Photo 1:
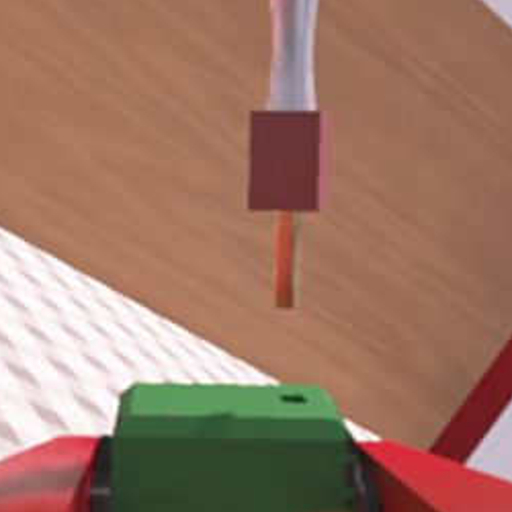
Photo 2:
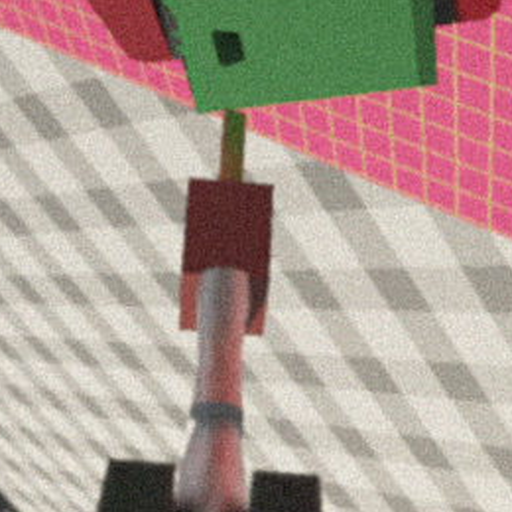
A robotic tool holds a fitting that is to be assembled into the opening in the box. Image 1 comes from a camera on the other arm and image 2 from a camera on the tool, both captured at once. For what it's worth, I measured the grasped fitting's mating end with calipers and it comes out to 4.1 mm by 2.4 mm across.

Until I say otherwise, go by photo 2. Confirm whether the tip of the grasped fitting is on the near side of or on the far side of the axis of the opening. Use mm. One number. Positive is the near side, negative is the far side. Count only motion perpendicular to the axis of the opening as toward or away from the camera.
+0.3
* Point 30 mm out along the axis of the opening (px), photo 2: x=211, y=282
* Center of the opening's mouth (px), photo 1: x=292, y=398
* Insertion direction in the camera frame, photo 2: [0.04, -0.88, 0.47]
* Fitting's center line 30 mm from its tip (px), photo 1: x=293, y=38
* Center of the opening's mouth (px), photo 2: x=228, y=47
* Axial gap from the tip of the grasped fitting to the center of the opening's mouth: 10.8 mm
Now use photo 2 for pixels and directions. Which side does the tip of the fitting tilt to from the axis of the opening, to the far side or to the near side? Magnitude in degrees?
0°
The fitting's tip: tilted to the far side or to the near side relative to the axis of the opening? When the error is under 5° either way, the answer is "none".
none
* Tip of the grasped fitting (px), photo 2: x=234, y=124
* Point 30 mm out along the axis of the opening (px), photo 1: x=301, y=136
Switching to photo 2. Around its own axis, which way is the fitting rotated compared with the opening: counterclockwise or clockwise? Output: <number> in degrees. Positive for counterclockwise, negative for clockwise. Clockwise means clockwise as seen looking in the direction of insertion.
-15
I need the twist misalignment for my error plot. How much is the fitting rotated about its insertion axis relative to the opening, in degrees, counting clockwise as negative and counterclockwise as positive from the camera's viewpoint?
-15°
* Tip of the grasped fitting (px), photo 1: x=286, y=306
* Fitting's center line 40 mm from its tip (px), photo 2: x=212, y=481
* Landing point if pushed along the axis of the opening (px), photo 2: x=239, y=46
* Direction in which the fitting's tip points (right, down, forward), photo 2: [0.04, -0.88, 0.47]
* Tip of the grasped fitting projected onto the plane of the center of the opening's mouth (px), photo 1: x=283, y=398
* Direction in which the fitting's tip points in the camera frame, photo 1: [-0.01, 0.99, 0.13]
